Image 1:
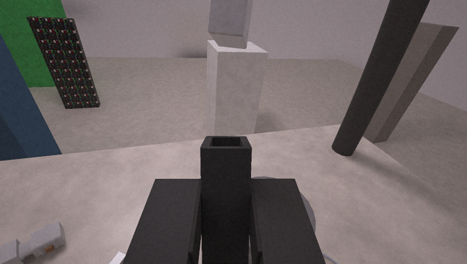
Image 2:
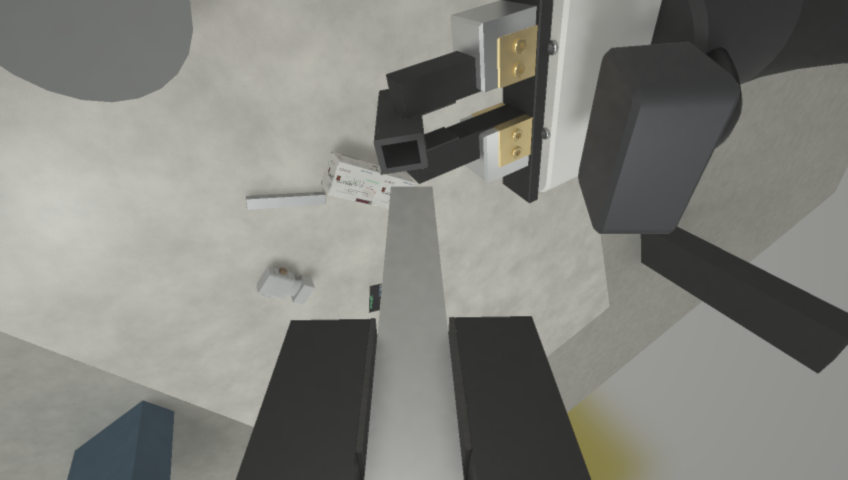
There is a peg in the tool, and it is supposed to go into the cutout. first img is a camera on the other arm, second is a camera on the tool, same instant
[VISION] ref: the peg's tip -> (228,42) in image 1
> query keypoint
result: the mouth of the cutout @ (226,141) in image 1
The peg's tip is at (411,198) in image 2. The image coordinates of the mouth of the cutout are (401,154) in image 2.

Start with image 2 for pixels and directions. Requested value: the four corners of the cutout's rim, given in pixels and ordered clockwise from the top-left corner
(380,145), (417,139), (421,163), (386,168)
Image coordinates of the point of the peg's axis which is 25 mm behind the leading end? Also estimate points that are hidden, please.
(412,251)
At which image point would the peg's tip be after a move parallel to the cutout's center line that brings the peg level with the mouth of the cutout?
(409,151)
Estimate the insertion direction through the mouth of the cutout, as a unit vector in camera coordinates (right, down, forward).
[-0.05, -0.68, 0.73]
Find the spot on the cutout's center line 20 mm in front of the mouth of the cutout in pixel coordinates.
(401,187)
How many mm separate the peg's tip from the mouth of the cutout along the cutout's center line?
27.2 mm
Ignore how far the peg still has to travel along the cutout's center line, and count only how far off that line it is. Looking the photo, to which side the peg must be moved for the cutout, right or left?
Left
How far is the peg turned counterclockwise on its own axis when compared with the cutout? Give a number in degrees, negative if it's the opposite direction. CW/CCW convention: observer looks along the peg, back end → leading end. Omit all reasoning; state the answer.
-9.3
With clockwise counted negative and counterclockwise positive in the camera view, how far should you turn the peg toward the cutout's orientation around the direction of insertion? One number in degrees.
+9.3°
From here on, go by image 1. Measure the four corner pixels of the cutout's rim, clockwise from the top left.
(212,137), (240,137), (243,146), (209,146)
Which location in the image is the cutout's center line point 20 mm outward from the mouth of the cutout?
(226,72)
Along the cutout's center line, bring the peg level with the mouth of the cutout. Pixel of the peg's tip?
(228,143)
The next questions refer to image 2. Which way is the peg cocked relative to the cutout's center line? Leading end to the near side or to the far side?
far side
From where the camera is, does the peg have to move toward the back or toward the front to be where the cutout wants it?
back
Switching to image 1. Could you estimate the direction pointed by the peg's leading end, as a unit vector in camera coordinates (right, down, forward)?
[-0.13, 0.98, 0.16]
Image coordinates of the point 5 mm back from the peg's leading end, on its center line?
(231,21)
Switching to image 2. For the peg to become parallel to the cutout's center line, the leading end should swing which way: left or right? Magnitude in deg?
1.2° left
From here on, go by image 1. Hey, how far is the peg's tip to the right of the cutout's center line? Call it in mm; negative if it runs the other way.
0.5
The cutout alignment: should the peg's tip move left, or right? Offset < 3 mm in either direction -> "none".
none
